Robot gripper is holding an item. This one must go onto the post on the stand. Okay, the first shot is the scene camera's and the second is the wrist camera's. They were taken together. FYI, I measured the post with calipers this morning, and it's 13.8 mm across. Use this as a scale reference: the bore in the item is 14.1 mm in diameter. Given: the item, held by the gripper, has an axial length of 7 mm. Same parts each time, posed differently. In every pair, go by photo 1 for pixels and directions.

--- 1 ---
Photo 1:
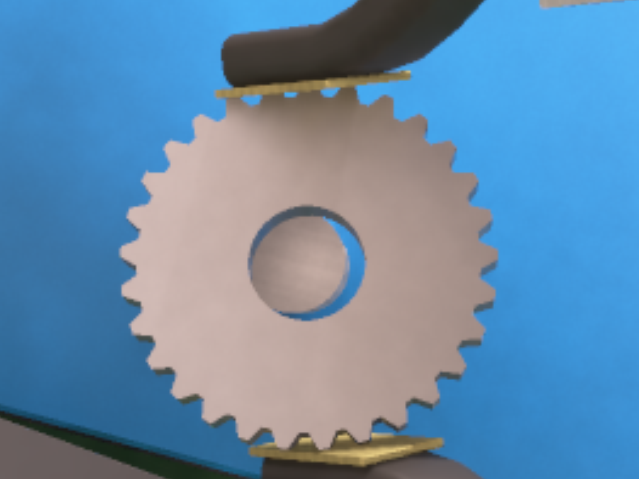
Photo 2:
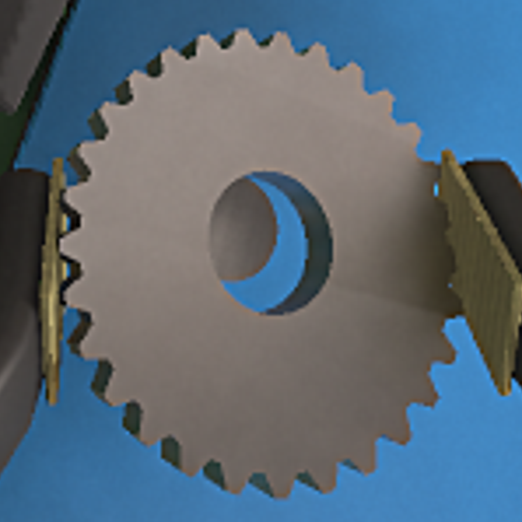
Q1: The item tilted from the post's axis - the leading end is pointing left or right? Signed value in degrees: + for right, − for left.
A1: 0
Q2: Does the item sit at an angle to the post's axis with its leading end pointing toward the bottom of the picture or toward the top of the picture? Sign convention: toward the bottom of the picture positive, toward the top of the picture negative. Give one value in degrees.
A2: 8
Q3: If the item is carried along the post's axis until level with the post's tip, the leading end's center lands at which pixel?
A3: (313, 274)
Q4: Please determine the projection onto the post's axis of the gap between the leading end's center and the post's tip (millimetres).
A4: 21.0 mm

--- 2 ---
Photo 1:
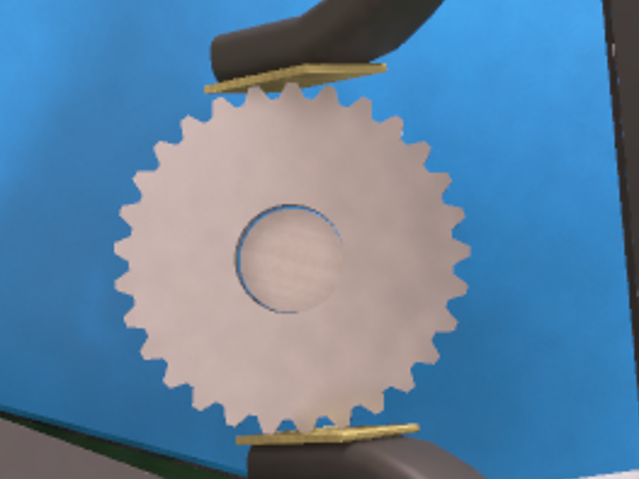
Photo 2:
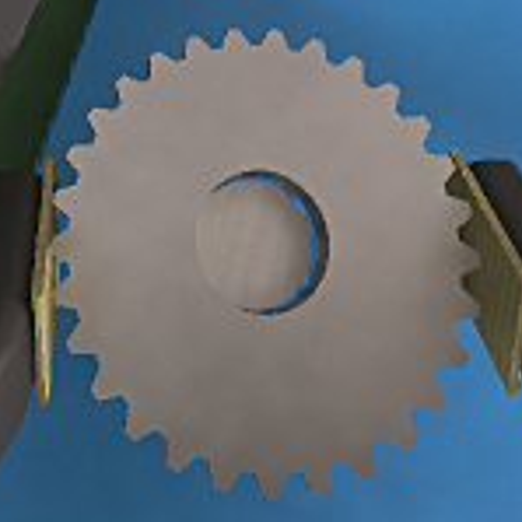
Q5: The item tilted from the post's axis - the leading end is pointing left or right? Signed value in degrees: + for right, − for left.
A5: 0
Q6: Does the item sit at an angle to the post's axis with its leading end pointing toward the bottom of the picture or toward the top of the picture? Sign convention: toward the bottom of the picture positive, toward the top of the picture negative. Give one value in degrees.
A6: 0
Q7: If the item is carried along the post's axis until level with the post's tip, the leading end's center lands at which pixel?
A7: (292, 260)
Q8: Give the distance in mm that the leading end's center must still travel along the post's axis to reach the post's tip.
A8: Can't tell exactly at this size: about 0 to 31 mm. A closer look would help.

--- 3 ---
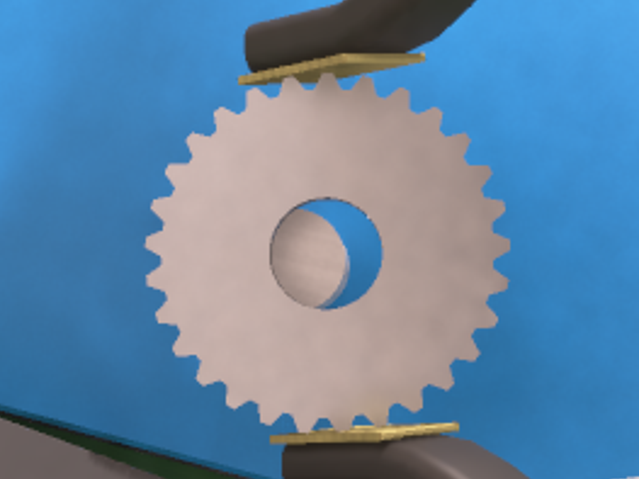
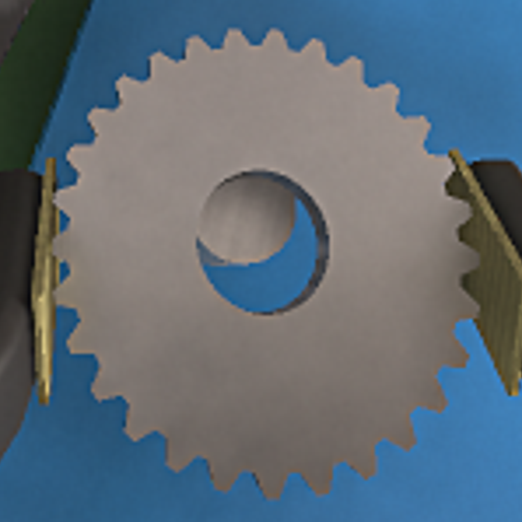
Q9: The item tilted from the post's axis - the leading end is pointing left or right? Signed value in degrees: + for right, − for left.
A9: 0
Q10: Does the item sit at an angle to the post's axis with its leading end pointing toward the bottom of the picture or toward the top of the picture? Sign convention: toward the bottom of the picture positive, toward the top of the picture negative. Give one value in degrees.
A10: 0
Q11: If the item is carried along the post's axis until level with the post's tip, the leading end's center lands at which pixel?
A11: (328, 256)
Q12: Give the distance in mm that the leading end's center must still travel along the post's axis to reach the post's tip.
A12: Can't tell exactly at this size: about 3 to 38 mm. A closer look would help.

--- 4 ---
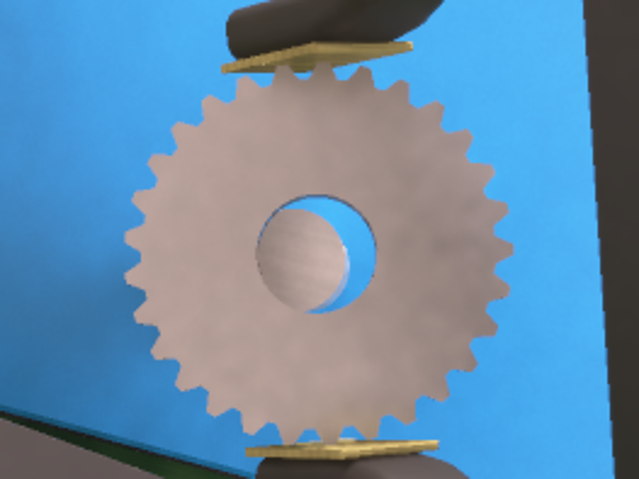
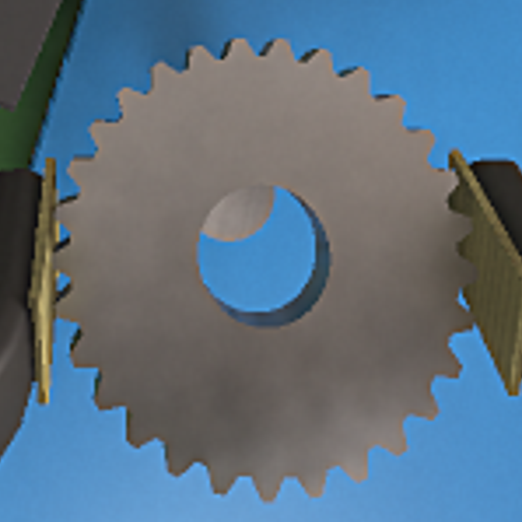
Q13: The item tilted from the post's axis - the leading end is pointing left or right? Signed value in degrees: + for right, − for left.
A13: -2
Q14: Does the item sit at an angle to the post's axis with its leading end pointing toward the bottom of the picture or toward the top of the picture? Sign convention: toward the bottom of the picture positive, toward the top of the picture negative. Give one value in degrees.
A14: 1
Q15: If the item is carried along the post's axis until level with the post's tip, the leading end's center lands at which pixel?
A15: (322, 261)
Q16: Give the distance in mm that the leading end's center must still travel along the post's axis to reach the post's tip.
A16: Can't tell exactly at this size: about 22 to 57 mm. A closer look would help.

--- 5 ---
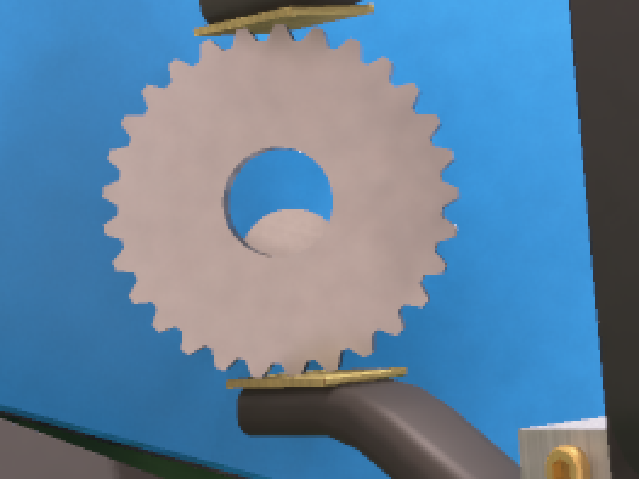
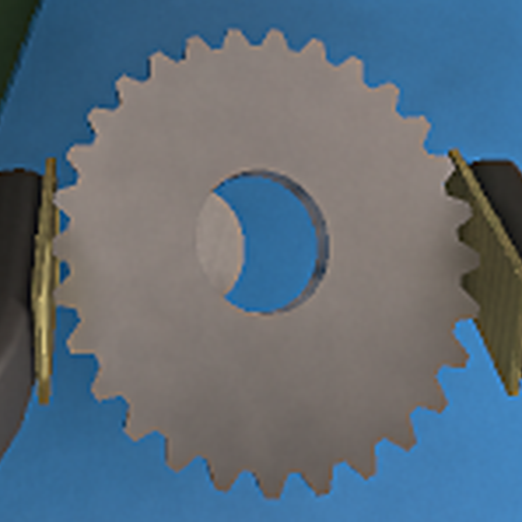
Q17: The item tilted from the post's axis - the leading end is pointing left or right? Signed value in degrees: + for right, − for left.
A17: 3
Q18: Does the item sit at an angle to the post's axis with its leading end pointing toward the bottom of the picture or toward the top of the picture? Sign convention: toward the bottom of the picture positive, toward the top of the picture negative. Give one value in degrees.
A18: -2
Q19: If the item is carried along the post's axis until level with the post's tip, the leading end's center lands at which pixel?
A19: (284, 204)
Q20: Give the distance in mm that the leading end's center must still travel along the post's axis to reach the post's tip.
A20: Can't tell exactly at this size: about 0 to 32 mm. A closer look would help.

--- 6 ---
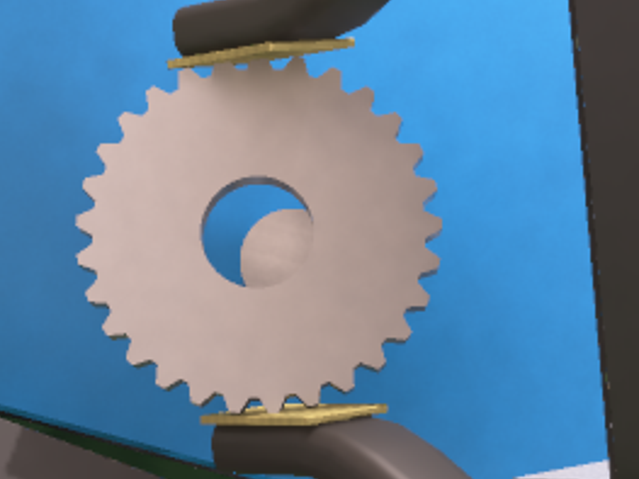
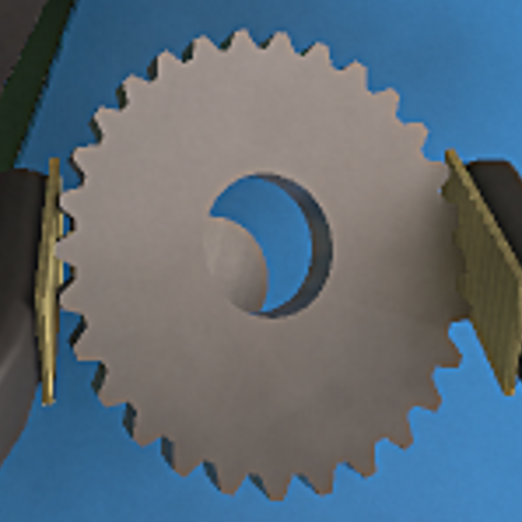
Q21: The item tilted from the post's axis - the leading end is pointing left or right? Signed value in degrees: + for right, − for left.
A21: -1
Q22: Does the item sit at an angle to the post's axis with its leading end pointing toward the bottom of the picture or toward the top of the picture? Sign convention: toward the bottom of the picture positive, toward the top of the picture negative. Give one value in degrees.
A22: 5
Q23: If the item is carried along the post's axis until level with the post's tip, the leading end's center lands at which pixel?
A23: (263, 241)
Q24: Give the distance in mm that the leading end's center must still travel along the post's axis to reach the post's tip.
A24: Can't tell exactly at this size: about 6 to 41 mm. A closer look would help.
